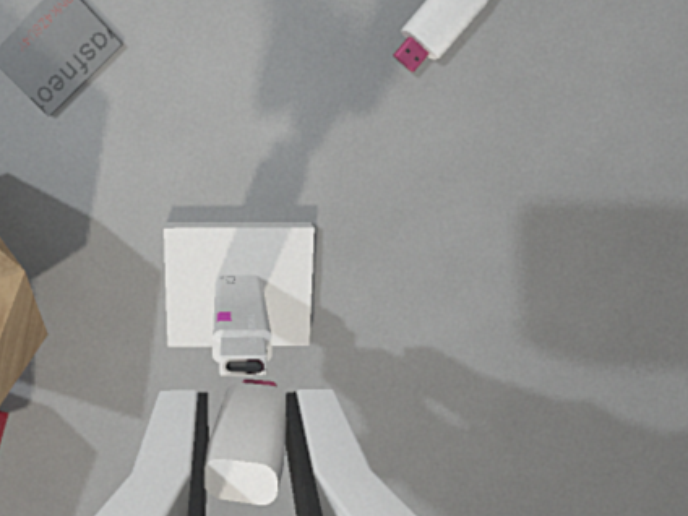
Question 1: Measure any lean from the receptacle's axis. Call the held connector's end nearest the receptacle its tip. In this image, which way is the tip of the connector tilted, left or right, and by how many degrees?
Right, 9.1 degrees

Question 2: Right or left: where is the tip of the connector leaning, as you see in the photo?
right

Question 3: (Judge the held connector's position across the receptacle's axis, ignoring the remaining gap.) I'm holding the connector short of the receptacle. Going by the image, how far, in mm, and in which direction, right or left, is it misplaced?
3.4 mm, right

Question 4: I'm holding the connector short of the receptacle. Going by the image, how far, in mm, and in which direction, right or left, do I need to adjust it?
3.4 mm, left

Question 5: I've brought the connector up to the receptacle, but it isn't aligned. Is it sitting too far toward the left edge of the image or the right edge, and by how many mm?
The right edge, 3.4 mm

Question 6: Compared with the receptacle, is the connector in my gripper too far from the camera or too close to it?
It's too far from the camera.

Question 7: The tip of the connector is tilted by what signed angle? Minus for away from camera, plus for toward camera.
-11.5°
